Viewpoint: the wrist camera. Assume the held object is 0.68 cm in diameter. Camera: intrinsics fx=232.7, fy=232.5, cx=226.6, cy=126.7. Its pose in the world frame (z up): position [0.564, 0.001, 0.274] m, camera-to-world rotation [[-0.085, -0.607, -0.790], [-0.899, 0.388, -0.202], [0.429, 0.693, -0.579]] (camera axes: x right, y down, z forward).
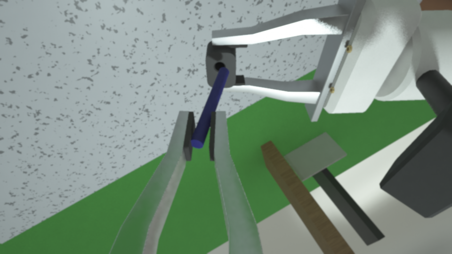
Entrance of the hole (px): (219, 67)
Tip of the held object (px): (224, 71)
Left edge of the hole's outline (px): (214, 66)
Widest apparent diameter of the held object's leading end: 10 px
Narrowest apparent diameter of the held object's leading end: 8 px
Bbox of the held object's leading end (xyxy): [219, 67, 229, 76]
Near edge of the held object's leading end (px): (224, 67)
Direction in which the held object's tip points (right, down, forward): [0.21, -0.73, 0.65]
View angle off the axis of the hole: 33.3 deg
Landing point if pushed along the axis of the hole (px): (224, 62)
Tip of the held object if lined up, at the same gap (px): (219, 76)
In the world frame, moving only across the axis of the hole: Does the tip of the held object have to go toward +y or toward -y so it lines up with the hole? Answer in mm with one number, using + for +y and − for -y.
3.4
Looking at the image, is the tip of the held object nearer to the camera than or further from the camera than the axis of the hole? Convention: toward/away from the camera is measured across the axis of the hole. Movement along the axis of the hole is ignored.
Nearer
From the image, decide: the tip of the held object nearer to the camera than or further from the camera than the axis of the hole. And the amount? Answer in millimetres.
Nearer, 3.8 mm
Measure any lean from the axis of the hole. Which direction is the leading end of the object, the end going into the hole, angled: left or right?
right
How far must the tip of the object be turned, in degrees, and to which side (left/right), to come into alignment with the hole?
12.0 degrees, left
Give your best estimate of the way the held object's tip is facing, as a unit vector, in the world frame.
[-0.09, -0.60, -0.79]
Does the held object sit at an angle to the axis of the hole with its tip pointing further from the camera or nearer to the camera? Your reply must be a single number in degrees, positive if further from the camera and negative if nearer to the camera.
-1.1
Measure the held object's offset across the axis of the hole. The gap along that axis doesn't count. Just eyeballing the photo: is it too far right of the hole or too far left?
It's too far right.
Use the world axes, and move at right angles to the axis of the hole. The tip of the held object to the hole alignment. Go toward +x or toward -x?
-x
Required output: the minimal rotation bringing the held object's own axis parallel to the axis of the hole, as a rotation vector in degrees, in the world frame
[12, -1, -1]
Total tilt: 12.0 deg
